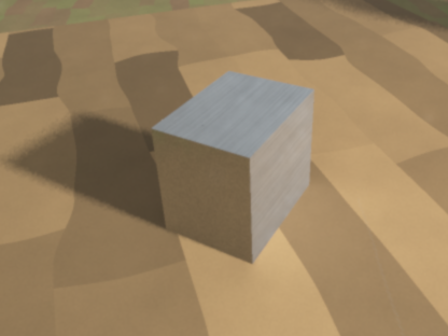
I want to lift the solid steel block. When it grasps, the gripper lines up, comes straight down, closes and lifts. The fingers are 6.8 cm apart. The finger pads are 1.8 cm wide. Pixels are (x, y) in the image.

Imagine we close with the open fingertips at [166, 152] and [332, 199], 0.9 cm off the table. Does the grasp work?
Yes.
